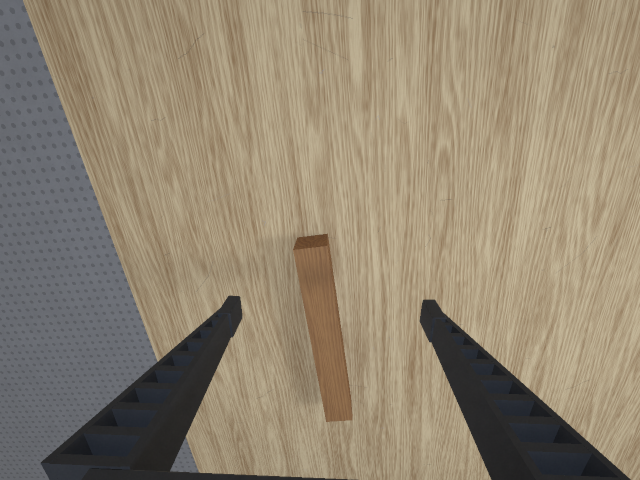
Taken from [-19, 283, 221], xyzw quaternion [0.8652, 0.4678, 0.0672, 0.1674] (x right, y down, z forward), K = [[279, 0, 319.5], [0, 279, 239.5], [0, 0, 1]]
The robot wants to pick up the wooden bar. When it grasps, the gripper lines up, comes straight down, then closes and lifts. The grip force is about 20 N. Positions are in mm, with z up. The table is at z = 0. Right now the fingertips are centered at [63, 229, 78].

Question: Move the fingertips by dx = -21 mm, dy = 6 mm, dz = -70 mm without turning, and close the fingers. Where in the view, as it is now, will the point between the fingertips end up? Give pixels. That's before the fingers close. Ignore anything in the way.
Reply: [323, 236]

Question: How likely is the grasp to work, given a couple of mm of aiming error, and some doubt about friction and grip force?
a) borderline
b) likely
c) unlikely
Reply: b

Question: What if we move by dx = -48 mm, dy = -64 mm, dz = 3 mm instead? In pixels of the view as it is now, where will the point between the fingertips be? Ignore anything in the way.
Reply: [196, 302]

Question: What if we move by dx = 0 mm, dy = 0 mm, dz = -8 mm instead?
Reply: [330, 301]

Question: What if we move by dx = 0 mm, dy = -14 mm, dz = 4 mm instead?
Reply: [309, 323]

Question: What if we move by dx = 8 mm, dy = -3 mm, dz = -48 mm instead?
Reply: [333, 281]
